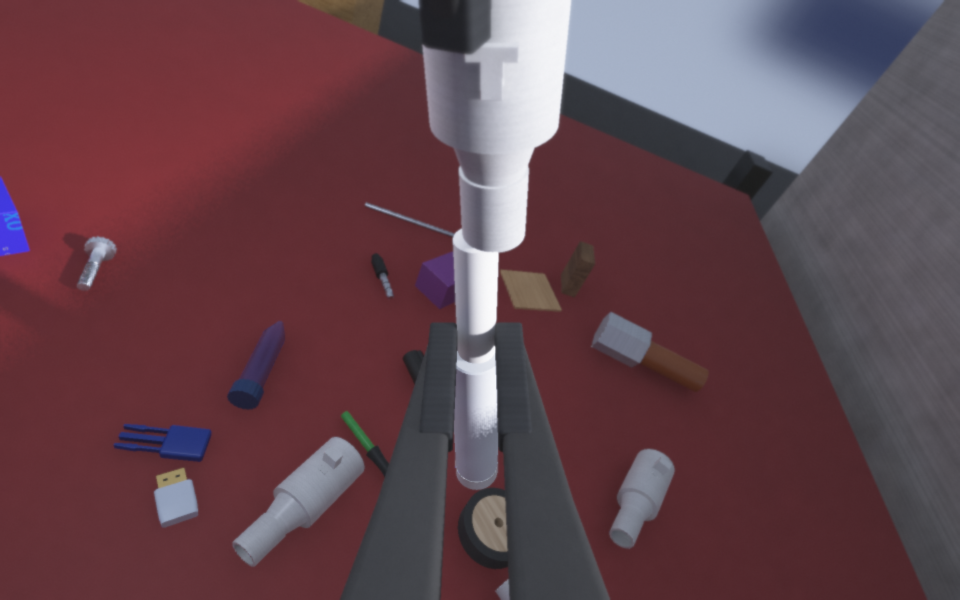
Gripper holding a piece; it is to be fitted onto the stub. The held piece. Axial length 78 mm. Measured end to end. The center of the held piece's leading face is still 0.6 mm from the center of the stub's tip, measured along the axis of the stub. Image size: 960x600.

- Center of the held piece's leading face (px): [493, 233]
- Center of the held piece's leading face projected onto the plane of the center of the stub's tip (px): [493, 234]

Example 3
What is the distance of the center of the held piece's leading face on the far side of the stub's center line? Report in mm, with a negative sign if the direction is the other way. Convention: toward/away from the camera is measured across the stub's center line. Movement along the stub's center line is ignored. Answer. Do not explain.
-0.7

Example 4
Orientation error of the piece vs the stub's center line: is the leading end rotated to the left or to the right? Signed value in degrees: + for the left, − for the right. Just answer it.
-1
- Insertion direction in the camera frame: [0.00, 0.73, 0.69]
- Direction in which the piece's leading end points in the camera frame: [0.02, 0.69, 0.72]
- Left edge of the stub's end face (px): [459, 233]
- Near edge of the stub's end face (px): [475, 242]
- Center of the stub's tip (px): [475, 233]

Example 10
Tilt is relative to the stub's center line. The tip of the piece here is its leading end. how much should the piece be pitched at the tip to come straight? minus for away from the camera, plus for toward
+3°

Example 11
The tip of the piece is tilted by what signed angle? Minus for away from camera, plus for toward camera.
-3°
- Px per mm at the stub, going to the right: 3.6
